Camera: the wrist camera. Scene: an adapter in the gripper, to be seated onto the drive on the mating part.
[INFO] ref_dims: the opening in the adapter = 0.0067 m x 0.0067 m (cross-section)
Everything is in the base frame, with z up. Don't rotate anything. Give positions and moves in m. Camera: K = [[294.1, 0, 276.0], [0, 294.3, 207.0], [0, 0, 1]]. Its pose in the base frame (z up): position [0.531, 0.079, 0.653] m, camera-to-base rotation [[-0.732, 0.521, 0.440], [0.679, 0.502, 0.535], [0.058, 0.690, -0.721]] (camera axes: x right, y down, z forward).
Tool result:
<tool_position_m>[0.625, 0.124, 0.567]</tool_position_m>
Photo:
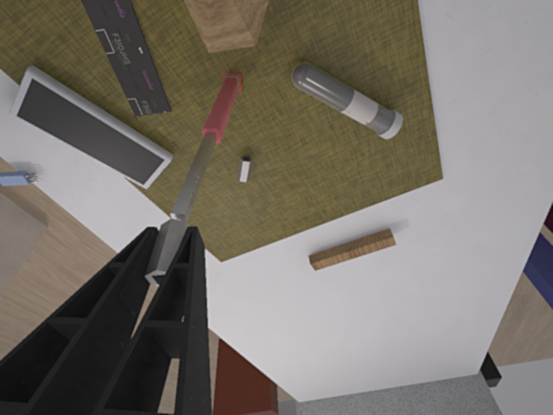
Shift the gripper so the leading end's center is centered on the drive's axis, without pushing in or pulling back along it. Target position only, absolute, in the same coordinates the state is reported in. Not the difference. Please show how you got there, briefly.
Now at [0.625, 0.124, 0.567]
Move by [-0.001, -0.001, 0.000]
x: 0.625 - 0.001 = 0.624
y: 0.124 - 0.001 = 0.123
z: 0.567 + 0.000 = 0.567
So: [0.624, 0.123, 0.567]
